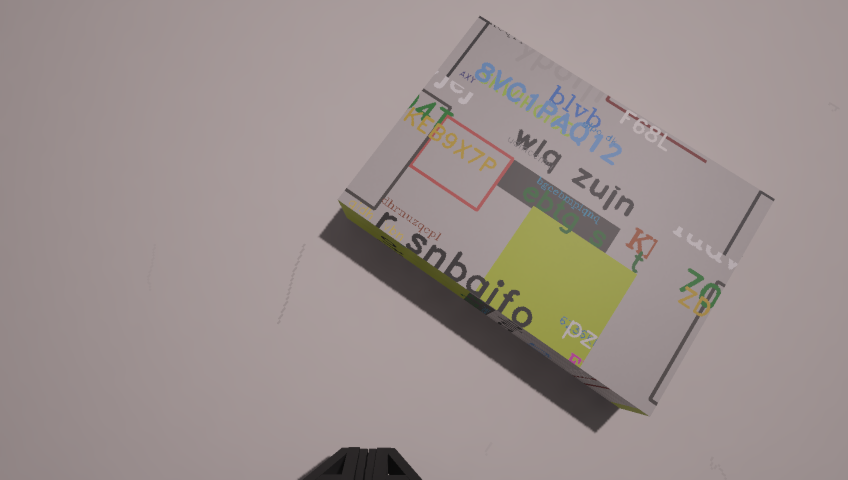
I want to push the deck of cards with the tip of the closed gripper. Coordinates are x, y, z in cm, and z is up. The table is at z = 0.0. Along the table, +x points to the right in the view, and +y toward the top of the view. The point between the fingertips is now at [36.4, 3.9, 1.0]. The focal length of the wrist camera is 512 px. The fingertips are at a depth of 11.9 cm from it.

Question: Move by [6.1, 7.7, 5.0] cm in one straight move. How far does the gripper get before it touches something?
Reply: All the way

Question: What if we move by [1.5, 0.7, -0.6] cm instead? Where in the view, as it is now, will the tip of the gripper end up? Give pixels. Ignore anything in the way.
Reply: [430, 420]
